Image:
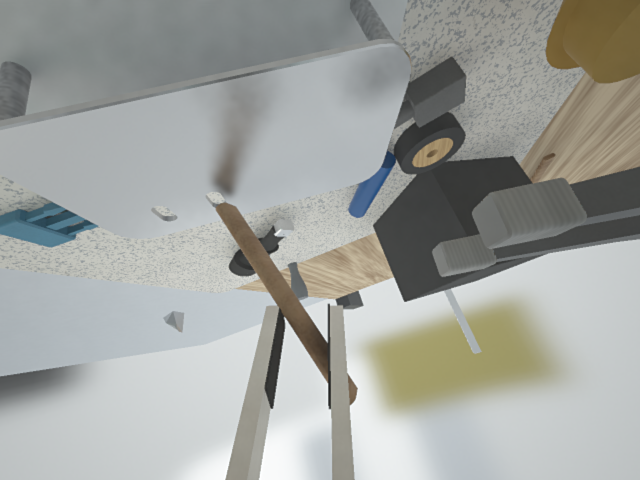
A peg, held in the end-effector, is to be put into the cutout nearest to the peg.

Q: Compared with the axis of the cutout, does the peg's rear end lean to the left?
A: No
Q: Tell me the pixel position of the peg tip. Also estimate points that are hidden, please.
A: (226, 208)
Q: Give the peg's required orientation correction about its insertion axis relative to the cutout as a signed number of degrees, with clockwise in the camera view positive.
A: 18°
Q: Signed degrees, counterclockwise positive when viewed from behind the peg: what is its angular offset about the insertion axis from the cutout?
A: +18
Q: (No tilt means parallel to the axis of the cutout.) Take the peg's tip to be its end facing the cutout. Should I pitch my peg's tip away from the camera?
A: Yes.
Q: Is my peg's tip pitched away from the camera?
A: No.
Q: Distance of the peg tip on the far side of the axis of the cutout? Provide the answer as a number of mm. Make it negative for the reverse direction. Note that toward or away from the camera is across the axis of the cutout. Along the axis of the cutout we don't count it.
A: -0.8
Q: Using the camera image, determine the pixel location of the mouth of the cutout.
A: (216, 200)
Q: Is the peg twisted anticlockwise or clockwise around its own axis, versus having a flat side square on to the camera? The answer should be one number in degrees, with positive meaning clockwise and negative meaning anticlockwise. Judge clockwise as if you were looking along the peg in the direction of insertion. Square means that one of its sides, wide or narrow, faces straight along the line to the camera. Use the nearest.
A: -21
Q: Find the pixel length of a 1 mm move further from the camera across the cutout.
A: 1.6
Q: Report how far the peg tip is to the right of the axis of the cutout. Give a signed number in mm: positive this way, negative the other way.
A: 2.6
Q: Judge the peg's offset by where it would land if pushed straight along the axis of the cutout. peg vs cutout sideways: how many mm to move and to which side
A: 2.6 mm, left
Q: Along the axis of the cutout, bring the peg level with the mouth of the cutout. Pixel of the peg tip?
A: (224, 198)
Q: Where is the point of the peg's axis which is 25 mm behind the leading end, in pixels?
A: (265, 267)
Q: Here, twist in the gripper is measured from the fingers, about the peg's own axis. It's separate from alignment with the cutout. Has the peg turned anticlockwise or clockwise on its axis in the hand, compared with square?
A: Anticlockwise
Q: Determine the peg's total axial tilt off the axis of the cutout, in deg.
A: 20
